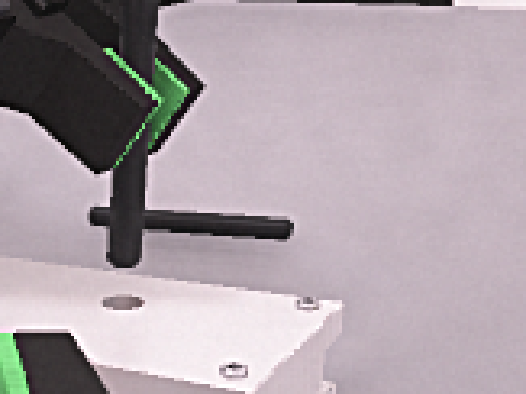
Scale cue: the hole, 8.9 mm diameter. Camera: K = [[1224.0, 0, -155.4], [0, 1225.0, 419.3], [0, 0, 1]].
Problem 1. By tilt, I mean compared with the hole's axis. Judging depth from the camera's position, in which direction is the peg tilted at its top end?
Away from the camera's position
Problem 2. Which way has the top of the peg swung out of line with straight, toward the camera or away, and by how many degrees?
Away from the camera, 3.5°
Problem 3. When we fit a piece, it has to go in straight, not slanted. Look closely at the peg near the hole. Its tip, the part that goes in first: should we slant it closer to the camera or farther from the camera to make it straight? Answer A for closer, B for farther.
B
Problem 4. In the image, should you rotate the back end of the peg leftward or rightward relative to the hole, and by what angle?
Leftward, 2.7°
